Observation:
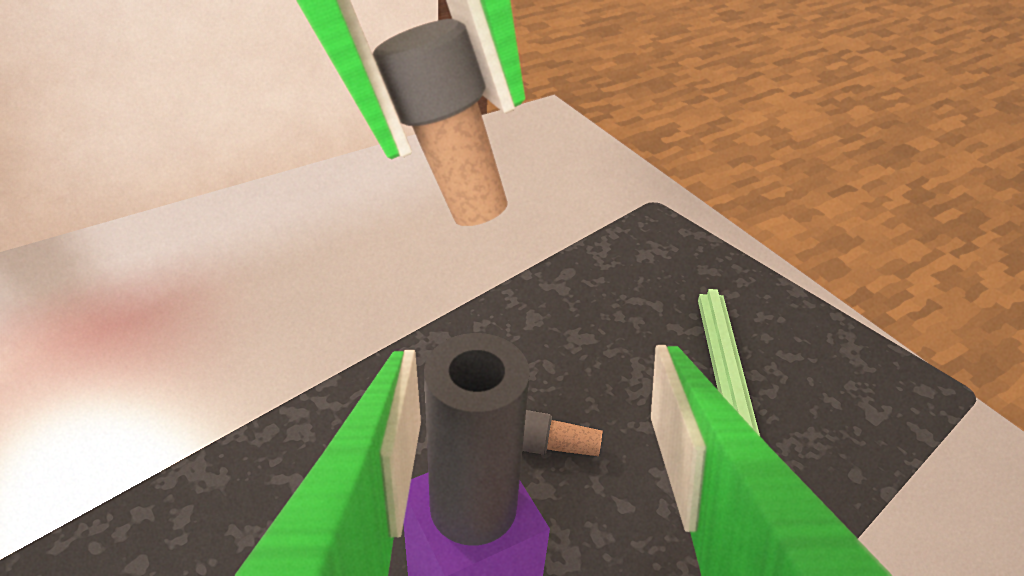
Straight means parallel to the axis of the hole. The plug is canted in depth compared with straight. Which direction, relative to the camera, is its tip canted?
Toward the camera
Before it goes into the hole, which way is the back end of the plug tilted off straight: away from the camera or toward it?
The back end is tilted 9° away from the camera.
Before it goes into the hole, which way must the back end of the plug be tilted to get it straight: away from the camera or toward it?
The back end must be tilted 9° toward the camera.
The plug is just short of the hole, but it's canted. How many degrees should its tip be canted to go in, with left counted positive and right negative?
+20°
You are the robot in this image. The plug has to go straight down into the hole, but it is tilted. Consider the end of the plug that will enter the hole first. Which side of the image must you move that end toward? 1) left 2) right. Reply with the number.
1
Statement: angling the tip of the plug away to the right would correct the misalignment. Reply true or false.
false
